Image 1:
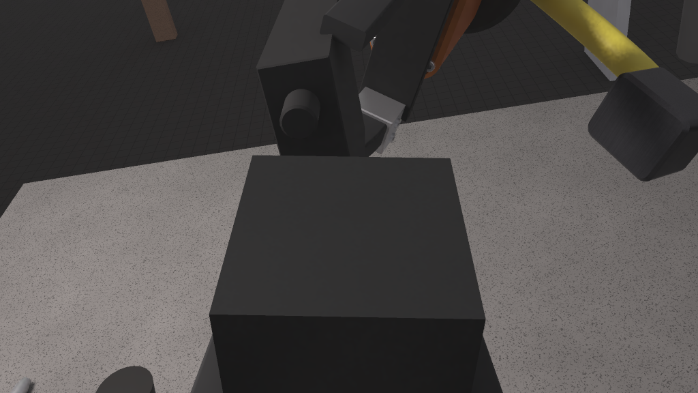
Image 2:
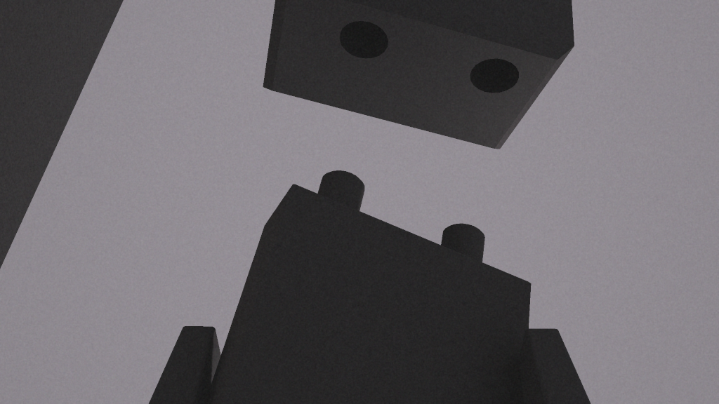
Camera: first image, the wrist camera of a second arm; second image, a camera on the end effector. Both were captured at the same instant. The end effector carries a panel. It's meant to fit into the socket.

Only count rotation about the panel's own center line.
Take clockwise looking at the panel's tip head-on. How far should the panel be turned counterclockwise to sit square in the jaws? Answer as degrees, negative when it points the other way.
-25

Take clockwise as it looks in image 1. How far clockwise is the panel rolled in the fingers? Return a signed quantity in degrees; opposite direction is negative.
-25

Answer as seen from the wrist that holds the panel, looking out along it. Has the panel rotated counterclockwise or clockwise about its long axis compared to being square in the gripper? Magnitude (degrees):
25° clockwise

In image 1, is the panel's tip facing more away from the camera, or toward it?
toward
